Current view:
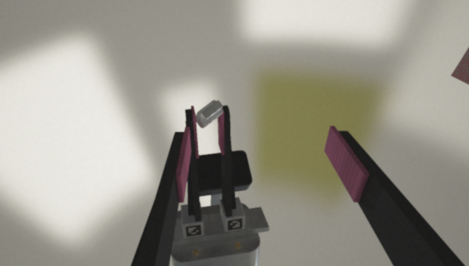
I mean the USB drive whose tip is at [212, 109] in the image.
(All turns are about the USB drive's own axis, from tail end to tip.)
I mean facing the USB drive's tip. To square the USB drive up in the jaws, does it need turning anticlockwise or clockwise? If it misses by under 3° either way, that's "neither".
Clockwise
